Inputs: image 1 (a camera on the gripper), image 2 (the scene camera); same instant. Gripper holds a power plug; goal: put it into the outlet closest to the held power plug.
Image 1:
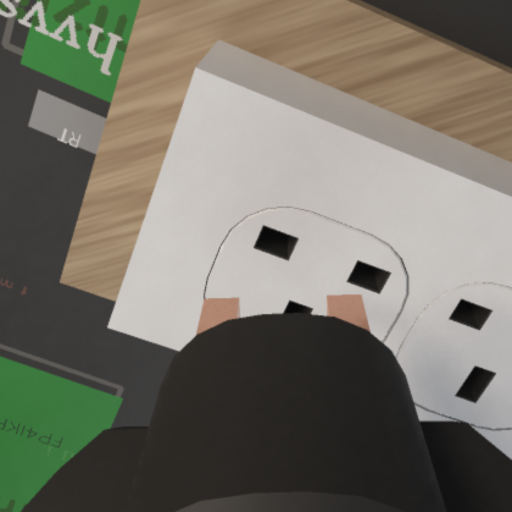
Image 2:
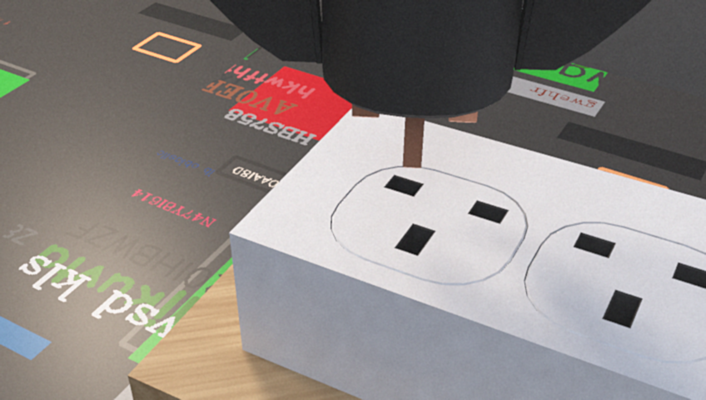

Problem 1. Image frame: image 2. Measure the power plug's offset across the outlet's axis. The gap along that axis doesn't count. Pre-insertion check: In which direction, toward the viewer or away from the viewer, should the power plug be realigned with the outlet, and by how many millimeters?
Toward the viewer, 2 mm
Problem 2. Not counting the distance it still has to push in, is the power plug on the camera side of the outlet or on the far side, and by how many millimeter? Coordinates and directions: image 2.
On the far side, 2 mm.
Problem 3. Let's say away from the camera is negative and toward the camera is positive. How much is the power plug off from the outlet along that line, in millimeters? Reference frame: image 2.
-2 mm
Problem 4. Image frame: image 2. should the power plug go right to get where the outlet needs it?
yes
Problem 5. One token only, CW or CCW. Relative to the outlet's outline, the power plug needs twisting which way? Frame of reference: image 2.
CW
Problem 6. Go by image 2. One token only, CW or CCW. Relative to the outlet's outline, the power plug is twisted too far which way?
CCW
